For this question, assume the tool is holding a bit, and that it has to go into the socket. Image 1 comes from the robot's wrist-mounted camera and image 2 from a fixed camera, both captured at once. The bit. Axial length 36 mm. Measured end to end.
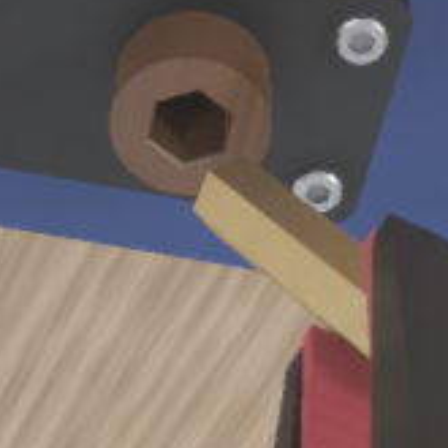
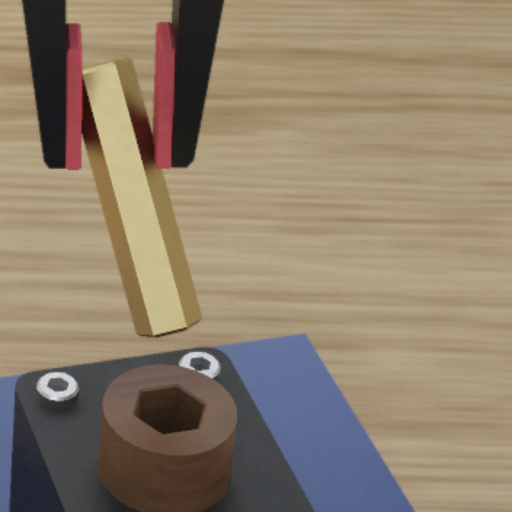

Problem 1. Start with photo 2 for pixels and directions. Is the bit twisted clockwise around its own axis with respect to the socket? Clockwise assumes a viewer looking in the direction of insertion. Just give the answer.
yes
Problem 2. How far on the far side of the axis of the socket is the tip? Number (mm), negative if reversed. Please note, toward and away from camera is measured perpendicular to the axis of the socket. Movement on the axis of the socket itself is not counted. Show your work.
Photo 2: tip at x=170, y=329, socket at x=169, y=408
Photo 1: tip at x=226, y=192, socket at x=190, y=128
Let g be the gap along the axis, d the offset away from photo 2's camera, and s the offset to the right in photo 2
s ≈ -0.9 mm
In photo 2 it looks 10.2 mm out along the axis: 0.75 g + 0.66 d = 10.2
In photo 1 it looks 4.2 mm across the axis (right is positive): 0.86 d - 0.5 s = 4.2
Solving: g = 9.8 mm, d = 4.4 mm
Answer: 4.4
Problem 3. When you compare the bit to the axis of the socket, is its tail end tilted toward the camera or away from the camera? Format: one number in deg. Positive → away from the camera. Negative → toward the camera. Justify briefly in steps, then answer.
If it were straight, the bit would be seen about 51° from end-on
It's seen about 80° from end-on
Its tail end leans 80 - 51 = 29° away from the camera, so its tip points toward the camera
Answer: 29
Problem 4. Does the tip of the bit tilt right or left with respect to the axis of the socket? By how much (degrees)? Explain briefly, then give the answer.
Tip at x=170, y=329
30 mm back along its center line: x=110, y=109
If it were straight, that would be at x=189, y=140
The difference has a component of 83.7 px left
At about 7.9 px/mm, that's 83.7 / 7.9 = 10.6 mm
Its tail end leans asin(10.6 / 30) = 21° that way, so its tip points right
Answer: right, 21°
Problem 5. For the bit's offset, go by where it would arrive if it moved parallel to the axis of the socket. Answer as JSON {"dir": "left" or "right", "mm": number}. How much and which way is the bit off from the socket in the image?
{"dir": "left", "mm": 0.9}
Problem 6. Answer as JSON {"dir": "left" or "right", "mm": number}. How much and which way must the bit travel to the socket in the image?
{"dir": "right", "mm": 0.9}
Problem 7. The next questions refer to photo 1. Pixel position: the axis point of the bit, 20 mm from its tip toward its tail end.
x=341, y=283
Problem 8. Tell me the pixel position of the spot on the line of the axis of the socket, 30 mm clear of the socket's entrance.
x=177, y=300
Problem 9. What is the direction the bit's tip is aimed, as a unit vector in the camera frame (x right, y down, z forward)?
[-0.58, -0.42, 0.70]
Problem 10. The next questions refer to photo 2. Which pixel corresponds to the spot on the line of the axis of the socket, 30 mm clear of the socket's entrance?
x=188, y=225
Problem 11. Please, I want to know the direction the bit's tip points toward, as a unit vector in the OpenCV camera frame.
[0.26, 0.96, -0.01]
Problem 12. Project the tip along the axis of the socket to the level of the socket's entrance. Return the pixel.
x=164, y=386
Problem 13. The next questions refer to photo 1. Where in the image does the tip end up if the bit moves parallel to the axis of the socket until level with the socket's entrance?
x=227, y=142
